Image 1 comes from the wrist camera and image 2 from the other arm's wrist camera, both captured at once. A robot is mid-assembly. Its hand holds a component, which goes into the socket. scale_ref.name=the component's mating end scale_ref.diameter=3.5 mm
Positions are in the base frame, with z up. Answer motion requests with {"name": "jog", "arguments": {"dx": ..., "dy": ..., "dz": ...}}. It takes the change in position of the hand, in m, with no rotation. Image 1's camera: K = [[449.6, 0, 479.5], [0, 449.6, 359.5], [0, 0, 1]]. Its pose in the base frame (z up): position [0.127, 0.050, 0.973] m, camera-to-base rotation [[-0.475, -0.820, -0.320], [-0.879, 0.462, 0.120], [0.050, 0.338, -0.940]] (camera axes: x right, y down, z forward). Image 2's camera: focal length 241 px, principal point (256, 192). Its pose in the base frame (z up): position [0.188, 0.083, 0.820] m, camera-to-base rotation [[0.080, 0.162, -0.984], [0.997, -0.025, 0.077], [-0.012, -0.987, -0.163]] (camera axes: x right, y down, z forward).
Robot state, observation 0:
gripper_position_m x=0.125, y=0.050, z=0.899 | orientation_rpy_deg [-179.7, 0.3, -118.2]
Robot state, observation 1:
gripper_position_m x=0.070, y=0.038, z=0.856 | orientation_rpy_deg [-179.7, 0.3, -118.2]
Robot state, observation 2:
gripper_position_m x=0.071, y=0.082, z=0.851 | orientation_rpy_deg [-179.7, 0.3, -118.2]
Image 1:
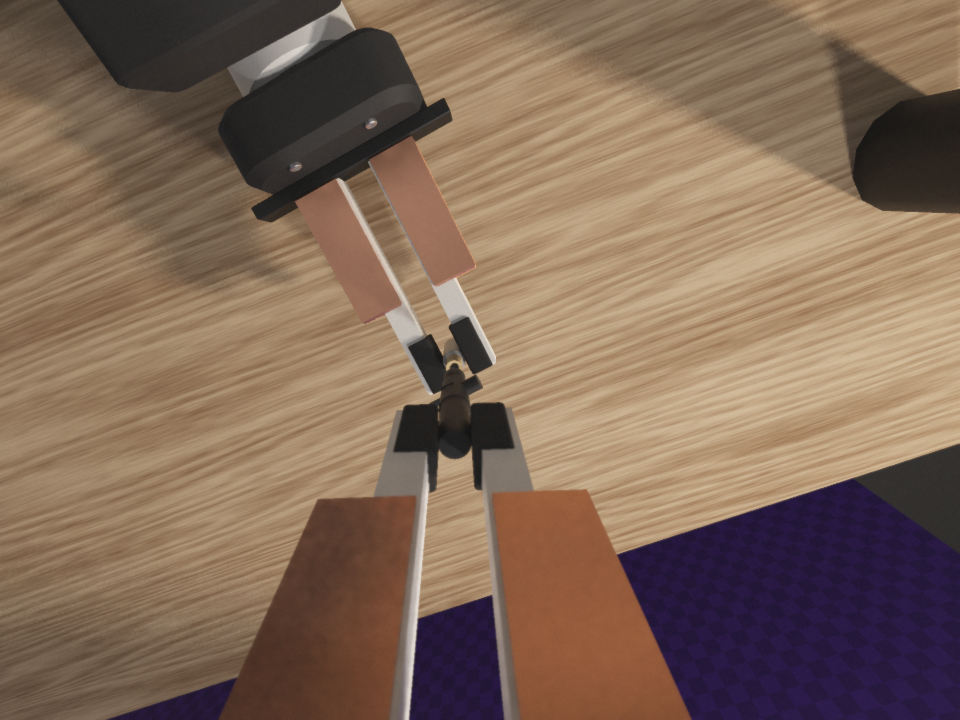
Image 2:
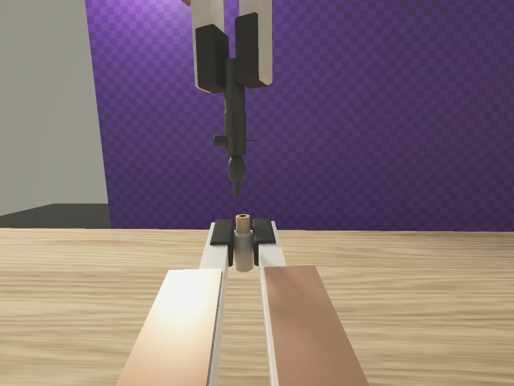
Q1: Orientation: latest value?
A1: [-179.7, 0.3, -118.2]
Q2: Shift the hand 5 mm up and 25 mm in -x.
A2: {"name": "jog", "arguments": {"dx": -0.025, "dy": 0.000, "dz": 0.005}}
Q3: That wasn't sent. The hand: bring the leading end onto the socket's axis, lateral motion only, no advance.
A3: {"name": "jog", "arguments": {"dx": -0.004, "dy": 0.003, "dz": 0.000}}
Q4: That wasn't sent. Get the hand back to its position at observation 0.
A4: {"name": "jog", "arguments": {"dx": 0.054, "dy": -0.032, "dz": 0.048}}
